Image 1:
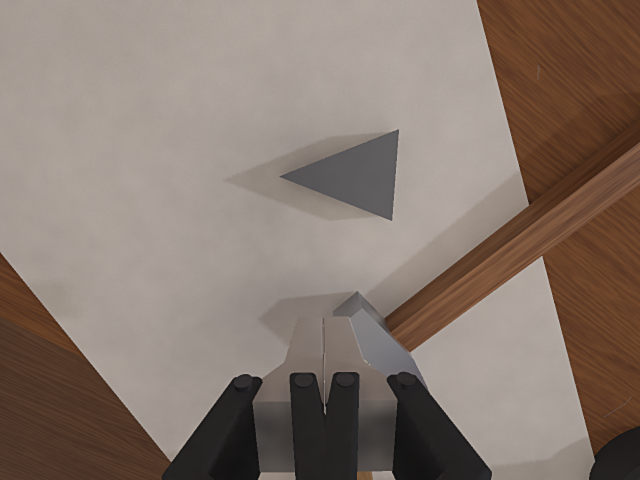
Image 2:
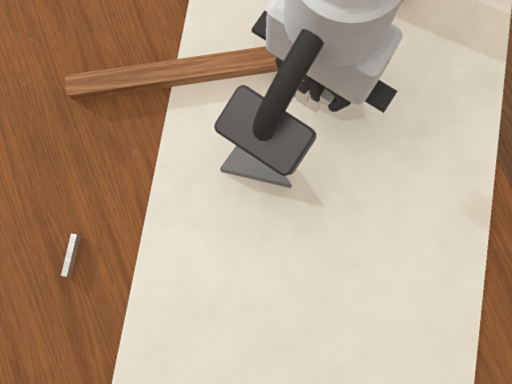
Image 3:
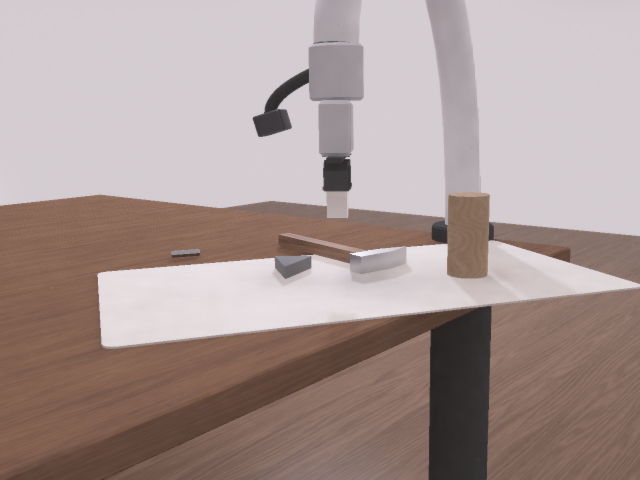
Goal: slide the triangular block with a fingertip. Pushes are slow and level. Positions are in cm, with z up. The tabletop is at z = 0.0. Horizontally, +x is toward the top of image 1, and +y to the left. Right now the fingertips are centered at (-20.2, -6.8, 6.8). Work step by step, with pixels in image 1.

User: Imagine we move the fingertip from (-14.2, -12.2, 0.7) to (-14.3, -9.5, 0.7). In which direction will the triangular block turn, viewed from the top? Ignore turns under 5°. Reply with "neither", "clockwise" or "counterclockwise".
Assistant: Center of mass: (354, 176)
Path: (424, 173) to (374, 175)
The line of the push goes through the center of mass.
That leaves almost no lever to turn it.
Answer: neither
